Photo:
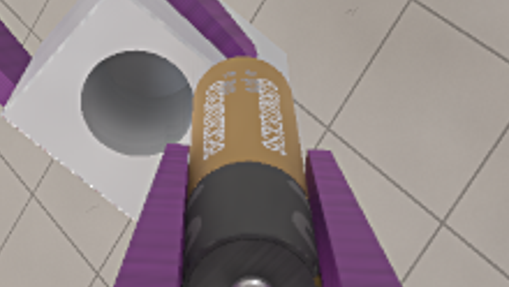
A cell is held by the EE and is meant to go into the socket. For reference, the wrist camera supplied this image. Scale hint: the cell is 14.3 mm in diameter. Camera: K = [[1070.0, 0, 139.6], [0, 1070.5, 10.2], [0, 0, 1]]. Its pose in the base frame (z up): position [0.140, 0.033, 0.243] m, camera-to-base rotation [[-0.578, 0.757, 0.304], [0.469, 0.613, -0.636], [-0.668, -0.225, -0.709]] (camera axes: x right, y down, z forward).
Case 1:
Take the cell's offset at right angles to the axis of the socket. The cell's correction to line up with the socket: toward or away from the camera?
Away
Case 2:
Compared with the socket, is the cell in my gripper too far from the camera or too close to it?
It's too close to the camera.
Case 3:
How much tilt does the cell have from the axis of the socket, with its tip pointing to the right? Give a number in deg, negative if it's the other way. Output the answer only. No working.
-2
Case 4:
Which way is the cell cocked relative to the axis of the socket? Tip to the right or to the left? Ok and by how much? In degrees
left, 2°
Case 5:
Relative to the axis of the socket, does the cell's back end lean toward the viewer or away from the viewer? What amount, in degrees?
0°
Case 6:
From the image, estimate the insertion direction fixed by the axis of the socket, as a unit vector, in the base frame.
[0.00, -0.74, -0.67]
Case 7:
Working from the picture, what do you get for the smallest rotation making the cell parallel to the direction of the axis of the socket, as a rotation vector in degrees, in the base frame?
[1, 1, -1]
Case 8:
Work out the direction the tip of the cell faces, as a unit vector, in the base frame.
[0.01, -0.76, -0.65]
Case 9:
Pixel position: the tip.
x=242, y=102
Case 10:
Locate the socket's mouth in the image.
x=137, y=104
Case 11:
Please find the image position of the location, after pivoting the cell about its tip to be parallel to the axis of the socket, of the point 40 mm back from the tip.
x=239, y=243
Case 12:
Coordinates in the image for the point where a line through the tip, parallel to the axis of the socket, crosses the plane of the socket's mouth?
x=243, y=100
